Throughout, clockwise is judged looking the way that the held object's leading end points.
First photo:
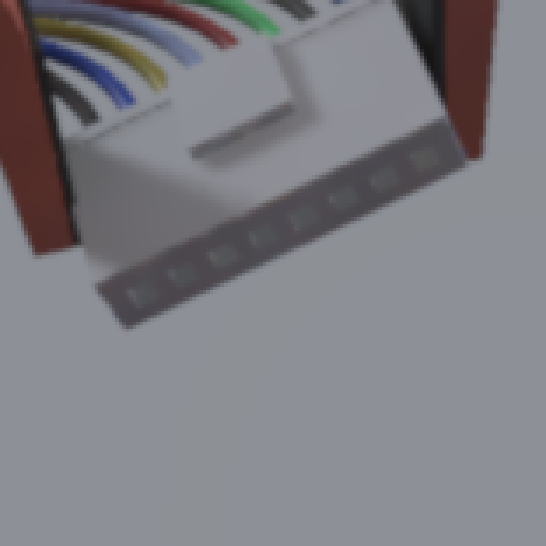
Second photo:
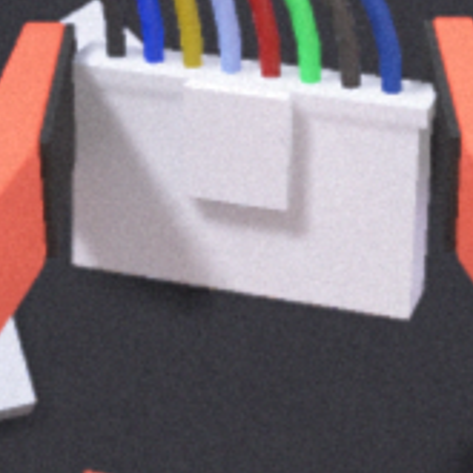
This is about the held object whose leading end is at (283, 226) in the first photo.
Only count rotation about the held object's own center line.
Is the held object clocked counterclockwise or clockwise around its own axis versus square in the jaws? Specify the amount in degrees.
18 degrees clockwise

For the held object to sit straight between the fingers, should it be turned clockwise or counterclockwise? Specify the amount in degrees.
18 degrees counterclockwise

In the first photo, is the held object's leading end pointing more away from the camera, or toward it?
toward
